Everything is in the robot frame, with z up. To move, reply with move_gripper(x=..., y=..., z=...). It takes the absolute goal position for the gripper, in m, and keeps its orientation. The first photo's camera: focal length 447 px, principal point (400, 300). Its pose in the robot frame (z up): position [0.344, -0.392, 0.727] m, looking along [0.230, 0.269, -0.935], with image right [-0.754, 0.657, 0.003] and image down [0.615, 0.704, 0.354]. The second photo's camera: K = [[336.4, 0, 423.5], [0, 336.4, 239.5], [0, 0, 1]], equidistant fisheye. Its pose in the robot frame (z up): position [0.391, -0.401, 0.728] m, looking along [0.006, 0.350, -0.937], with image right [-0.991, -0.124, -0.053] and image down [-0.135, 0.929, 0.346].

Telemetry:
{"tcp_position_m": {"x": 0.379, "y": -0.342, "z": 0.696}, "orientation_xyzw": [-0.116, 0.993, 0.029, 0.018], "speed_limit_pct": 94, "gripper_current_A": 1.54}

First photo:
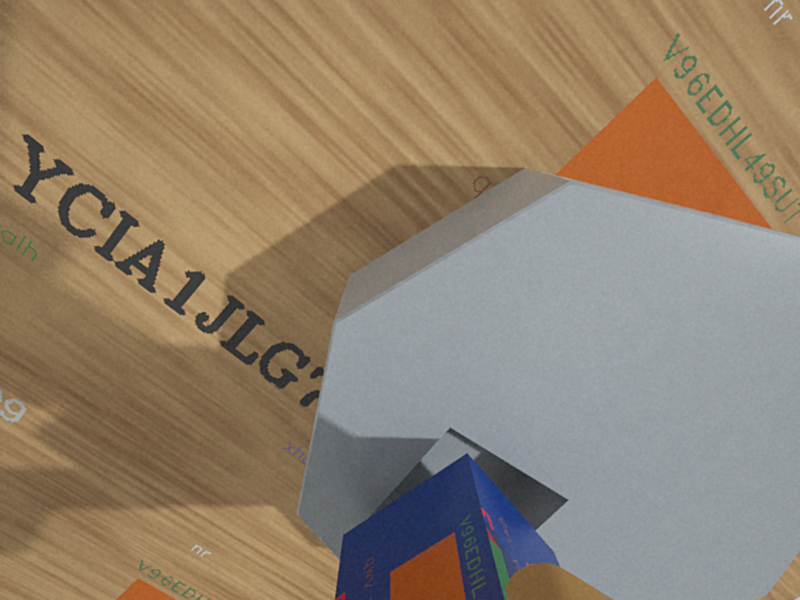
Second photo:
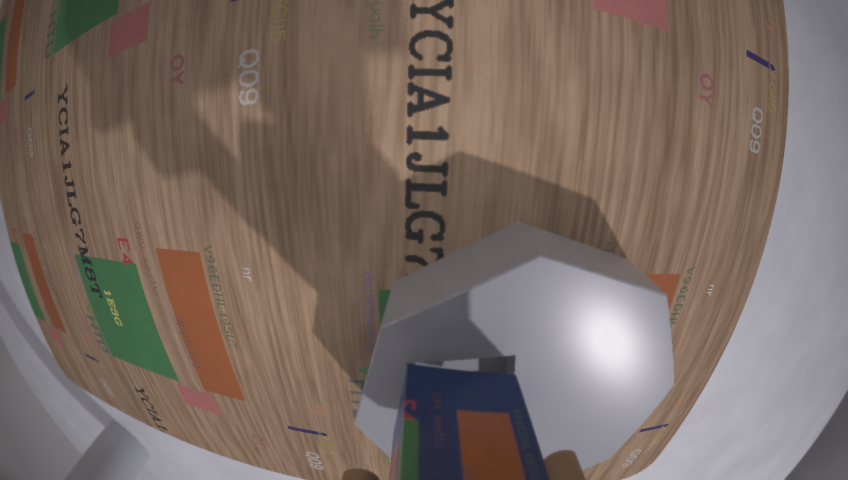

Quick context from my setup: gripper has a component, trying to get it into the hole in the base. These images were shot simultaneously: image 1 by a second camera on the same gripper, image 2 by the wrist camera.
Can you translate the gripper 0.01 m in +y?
move_gripper(x=0.379, y=-0.332, z=0.696)
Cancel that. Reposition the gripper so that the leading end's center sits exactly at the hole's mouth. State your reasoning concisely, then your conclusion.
Now at {"x": 0.379, "y": -0.342, "z": 0.696}
Move by {"x": -0.003, "y": 0.001, "z": -0.004}
x: 0.379 - 0.003 = 0.376
y: -0.342 + 0.001 = -0.341
z: 0.696 - 0.004 = 0.692
Answer: move_gripper(x=0.376, y=-0.341, z=0.692)
